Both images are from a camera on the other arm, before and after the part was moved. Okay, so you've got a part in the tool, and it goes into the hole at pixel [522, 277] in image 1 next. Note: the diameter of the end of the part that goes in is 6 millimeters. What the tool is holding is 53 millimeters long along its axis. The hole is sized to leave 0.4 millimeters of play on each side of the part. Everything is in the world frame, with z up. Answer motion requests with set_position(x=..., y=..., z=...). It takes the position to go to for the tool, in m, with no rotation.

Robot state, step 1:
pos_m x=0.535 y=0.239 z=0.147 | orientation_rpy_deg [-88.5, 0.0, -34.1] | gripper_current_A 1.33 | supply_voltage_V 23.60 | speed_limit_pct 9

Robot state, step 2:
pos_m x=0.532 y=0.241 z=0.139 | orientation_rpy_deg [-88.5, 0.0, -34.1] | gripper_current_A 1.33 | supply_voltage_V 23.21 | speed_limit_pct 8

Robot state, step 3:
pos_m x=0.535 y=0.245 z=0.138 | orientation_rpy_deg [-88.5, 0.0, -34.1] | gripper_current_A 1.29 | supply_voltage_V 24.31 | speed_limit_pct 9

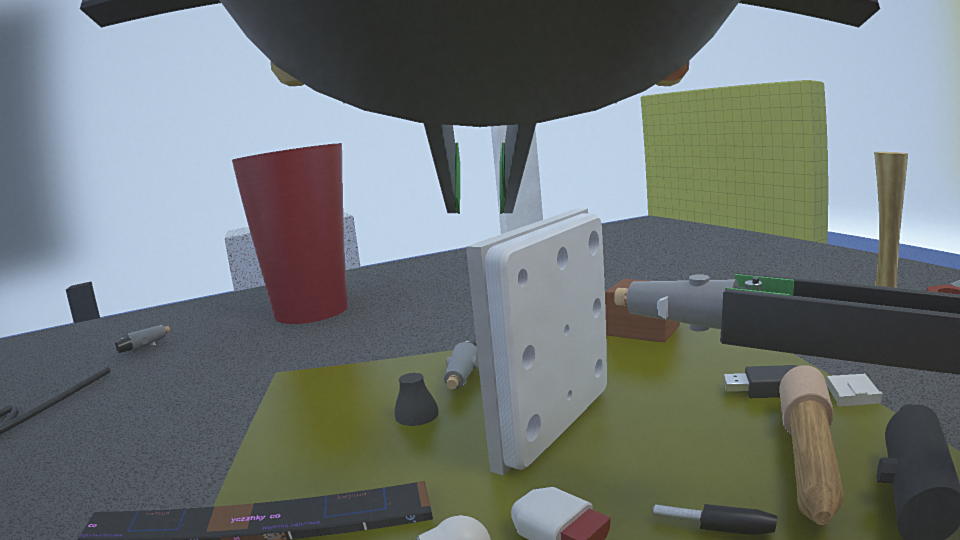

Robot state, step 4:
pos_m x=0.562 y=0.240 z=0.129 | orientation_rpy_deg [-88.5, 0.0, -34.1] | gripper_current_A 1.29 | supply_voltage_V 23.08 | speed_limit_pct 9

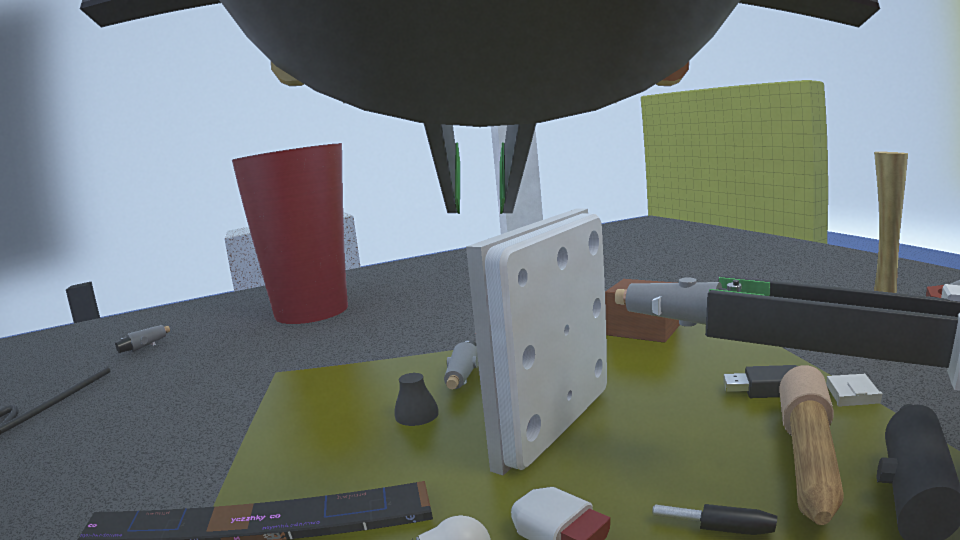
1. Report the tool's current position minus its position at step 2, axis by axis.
x=0.030 y=-0.001 z=-0.010
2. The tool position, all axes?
x=0.562 y=0.240 z=0.129
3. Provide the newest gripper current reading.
1.29 A
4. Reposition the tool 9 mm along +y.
set_position(x=0.562, y=0.249, z=0.129)
